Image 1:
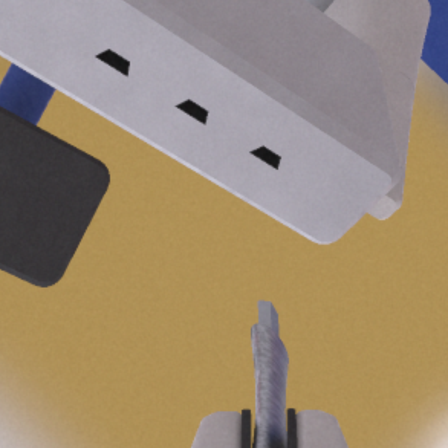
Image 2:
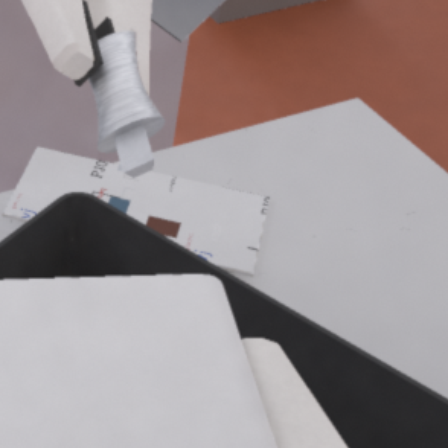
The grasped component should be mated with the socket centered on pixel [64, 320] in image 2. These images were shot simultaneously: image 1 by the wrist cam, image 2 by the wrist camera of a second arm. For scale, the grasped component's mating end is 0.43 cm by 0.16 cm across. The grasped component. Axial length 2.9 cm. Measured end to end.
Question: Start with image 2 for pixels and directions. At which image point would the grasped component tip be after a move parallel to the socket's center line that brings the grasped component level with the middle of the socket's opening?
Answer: (160, 240)

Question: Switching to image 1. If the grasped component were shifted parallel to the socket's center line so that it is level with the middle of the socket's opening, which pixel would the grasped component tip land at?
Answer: (268, 249)

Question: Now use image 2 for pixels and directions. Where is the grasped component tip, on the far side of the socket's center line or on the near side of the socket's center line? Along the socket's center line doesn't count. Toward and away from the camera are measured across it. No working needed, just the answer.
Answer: near side

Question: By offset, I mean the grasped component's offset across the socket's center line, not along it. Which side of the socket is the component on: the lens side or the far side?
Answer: the lens side

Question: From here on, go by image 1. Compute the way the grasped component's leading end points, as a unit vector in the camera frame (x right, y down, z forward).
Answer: [0.00, -0.63, 0.77]

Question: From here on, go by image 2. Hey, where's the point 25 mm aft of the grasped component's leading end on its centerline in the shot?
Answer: (110, 62)

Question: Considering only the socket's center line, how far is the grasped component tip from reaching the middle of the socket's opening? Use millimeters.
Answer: 13.0 mm

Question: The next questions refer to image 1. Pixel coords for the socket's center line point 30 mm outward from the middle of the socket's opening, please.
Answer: (270, 304)

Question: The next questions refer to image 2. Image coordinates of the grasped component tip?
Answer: (140, 170)

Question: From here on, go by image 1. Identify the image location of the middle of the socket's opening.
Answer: (267, 156)

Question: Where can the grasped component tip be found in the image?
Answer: (269, 308)

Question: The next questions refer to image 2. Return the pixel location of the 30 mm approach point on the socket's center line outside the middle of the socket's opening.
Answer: (41, 168)

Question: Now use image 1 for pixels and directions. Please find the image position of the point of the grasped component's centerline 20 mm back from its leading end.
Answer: (270, 421)

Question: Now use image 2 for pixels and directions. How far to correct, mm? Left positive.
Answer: 13.3 mm

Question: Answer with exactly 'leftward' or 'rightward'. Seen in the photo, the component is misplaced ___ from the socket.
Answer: rightward

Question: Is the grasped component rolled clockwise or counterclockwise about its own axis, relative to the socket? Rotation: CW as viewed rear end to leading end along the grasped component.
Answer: clockwise

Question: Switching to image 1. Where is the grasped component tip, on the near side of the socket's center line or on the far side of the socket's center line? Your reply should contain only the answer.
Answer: far side

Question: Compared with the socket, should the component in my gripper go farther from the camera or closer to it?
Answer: It should go closer to the camera.
